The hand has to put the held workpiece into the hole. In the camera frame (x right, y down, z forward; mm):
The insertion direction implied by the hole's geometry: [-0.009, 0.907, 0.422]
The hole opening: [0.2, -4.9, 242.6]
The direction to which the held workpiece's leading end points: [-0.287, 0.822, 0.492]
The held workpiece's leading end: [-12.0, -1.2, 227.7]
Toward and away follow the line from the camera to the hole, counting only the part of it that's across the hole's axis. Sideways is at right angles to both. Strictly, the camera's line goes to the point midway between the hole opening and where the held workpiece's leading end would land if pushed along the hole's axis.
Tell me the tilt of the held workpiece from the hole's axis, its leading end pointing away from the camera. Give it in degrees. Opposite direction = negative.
6.3

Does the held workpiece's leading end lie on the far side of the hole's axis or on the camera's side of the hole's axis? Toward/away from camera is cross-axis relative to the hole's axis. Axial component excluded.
Camera's side

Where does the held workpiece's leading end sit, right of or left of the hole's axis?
Left

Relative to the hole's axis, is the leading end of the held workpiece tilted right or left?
Left
